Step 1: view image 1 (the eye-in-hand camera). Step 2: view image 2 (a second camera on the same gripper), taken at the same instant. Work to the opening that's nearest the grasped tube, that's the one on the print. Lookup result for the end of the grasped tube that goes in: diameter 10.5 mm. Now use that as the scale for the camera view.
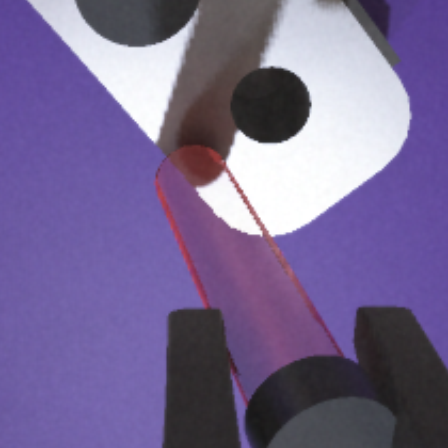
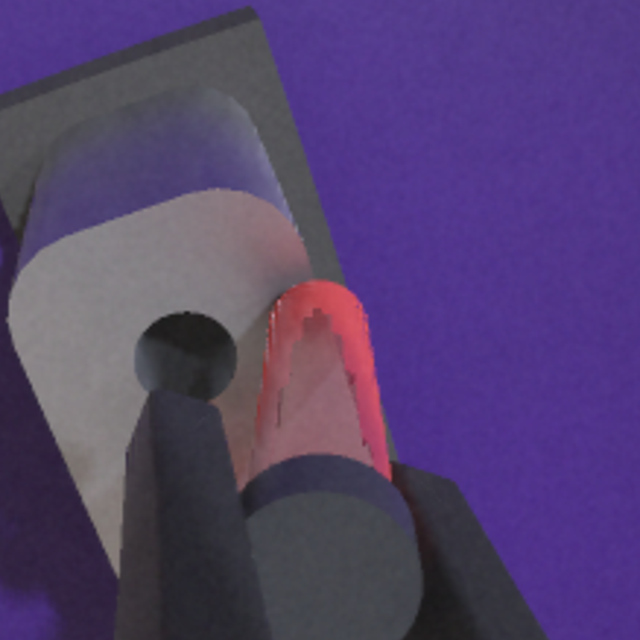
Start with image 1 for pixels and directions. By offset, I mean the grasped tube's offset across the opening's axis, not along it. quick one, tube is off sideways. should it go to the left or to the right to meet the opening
to the right

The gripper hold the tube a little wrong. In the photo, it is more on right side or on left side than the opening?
Left side

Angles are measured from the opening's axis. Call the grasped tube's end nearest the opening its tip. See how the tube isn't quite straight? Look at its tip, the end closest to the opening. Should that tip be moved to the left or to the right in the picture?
Right

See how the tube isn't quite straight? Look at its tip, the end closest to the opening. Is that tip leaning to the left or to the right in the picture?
Left

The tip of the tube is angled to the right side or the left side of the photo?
It is angled to the left side.

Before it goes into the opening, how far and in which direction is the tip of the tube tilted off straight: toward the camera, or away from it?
6° toward the camera

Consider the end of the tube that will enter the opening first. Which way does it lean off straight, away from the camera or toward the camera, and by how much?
Toward the camera, 6°

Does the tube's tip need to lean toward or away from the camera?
It needs to lean away from the camera.

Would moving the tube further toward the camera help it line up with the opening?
Yes

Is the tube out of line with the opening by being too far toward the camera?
No
